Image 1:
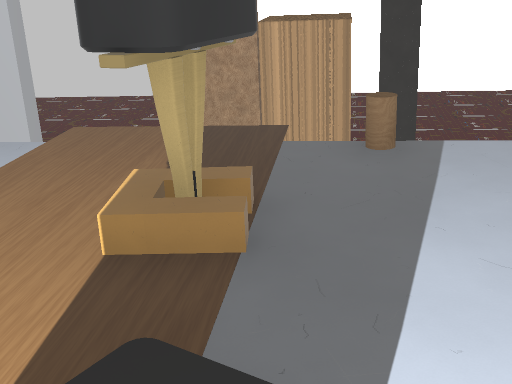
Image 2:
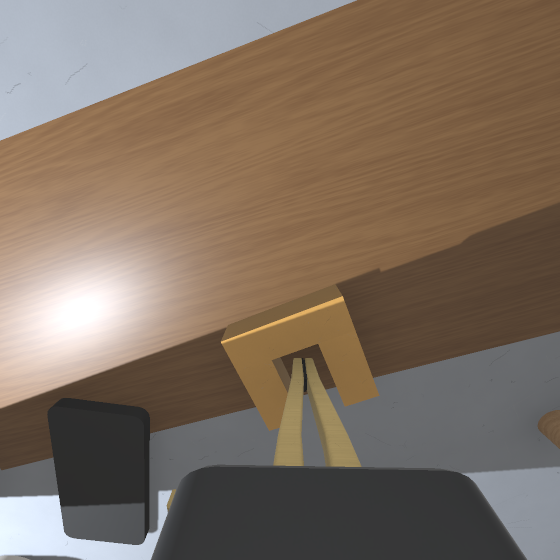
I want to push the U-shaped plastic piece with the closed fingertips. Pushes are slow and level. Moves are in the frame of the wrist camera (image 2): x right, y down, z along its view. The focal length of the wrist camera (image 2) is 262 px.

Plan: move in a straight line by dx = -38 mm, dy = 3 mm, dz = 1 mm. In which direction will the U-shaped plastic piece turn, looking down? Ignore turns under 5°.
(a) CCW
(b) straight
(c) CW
c
